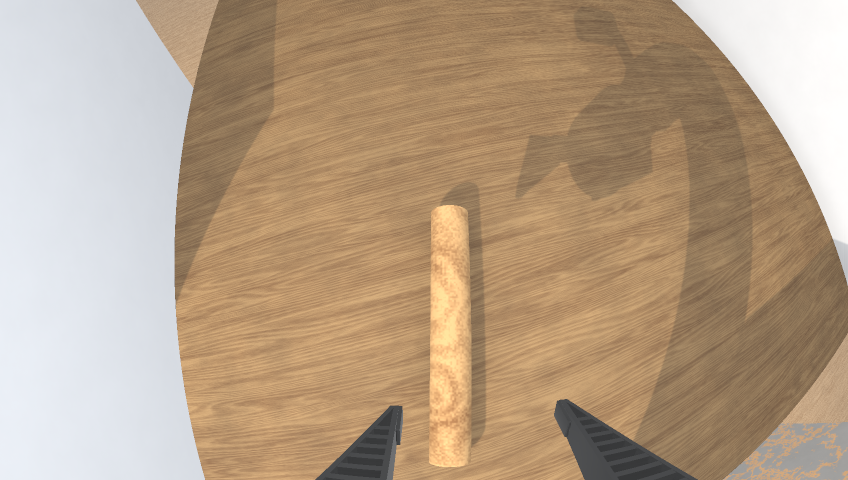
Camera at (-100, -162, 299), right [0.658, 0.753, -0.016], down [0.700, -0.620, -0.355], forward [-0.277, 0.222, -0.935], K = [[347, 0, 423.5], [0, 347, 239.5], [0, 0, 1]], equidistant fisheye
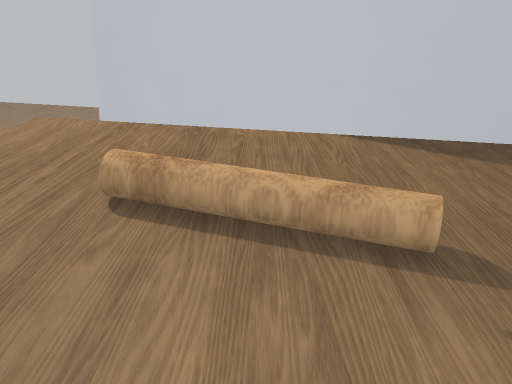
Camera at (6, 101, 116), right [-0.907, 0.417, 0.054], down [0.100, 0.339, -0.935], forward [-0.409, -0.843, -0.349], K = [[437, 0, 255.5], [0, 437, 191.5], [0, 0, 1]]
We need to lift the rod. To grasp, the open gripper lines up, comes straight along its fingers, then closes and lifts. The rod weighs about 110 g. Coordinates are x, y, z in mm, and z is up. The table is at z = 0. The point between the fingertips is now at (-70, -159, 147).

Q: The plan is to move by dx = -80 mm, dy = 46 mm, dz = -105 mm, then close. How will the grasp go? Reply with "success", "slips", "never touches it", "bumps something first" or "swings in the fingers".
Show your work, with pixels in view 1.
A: Open fingertips: (390, 274) and (477, 275)
Their height above the table: 42 mm
Way in: clear.
Between the pads: nothing. They close 8 mm short of it.
Answer: never touches it

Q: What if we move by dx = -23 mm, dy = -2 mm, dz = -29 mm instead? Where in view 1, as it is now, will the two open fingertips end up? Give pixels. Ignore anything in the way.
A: (374, 375) and (504, 375)

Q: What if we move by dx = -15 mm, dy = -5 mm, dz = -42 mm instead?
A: (384, 388) and (506, 387)

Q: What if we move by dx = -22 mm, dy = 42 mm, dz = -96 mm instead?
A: (437, 333) and (528, 331)
